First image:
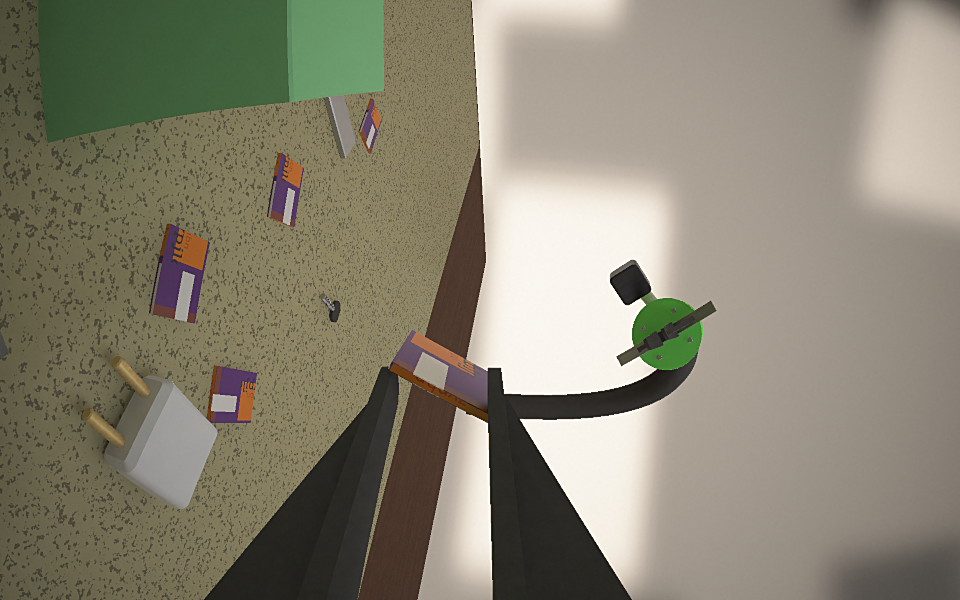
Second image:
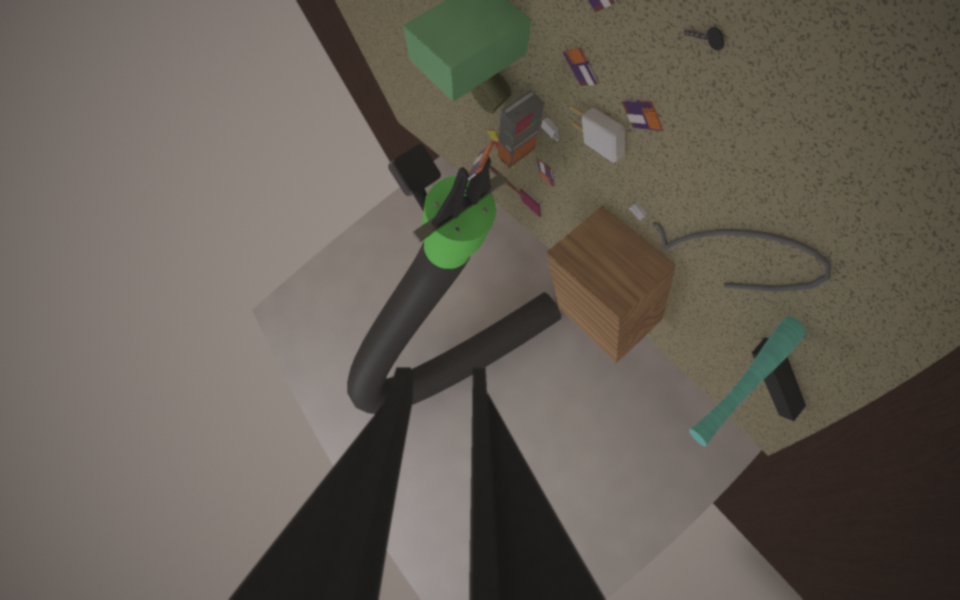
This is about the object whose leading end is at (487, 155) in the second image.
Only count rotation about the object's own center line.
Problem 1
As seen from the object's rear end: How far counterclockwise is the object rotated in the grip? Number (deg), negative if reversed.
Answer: -29
